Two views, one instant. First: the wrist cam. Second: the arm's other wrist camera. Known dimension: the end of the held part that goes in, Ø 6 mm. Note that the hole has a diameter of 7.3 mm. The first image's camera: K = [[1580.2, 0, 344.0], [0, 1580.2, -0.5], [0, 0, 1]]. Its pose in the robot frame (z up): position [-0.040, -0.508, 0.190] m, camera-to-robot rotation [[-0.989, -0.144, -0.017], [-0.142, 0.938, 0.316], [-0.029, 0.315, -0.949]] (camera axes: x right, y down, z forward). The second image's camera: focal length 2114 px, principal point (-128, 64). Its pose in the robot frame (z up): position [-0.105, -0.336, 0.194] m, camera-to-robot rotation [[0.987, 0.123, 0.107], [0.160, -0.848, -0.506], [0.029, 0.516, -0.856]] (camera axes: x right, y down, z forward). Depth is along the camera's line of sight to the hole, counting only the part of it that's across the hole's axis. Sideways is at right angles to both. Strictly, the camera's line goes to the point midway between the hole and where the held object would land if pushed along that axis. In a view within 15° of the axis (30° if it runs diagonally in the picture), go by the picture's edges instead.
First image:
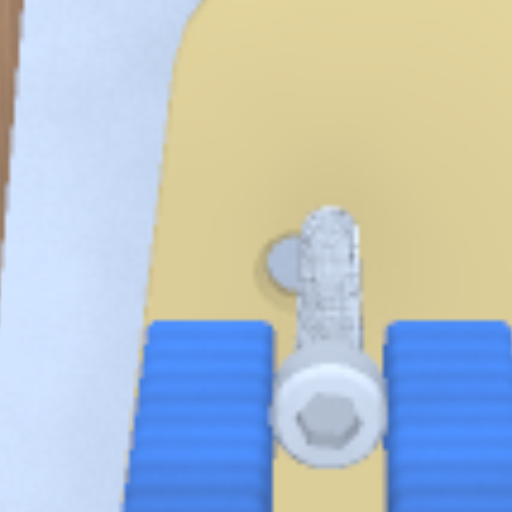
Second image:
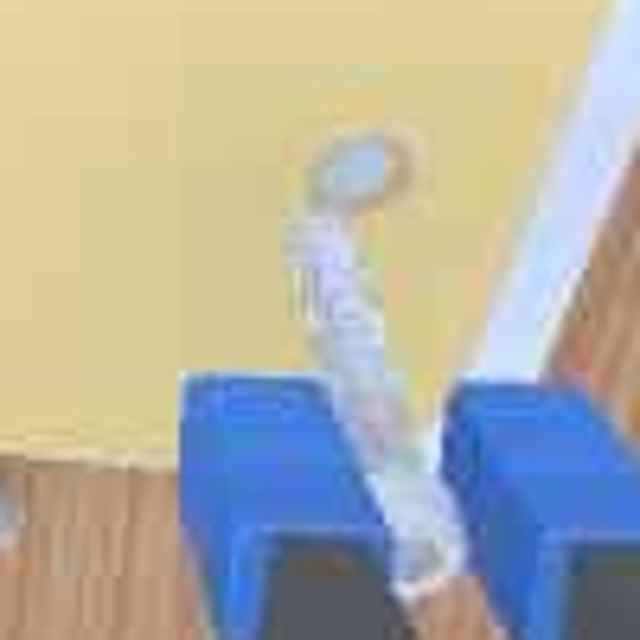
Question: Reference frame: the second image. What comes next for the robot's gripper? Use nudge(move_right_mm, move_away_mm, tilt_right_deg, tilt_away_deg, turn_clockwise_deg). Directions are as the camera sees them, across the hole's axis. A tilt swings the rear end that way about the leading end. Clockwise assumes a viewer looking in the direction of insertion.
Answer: nudge(4.7, -3.2, 3, -2, 0)
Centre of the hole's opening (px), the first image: (300, 273)
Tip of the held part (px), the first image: (329, 232)
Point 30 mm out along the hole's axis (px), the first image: (281, 442)
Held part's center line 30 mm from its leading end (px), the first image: (329, 375)
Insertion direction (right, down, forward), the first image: [0.03, -0.31, 0.95]
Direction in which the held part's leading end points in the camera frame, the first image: [-0.01, -0.26, 0.97]
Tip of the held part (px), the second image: (320, 232)
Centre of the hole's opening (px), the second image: (361, 184)
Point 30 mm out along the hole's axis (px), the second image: (454, 414)
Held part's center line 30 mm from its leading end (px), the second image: (386, 486)
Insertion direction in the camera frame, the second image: [-0.03, -0.52, 0.86]
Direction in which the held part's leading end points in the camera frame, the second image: [0.01, -0.57, 0.82]
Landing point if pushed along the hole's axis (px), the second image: (319, 230)
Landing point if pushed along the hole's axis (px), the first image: (329, 231)
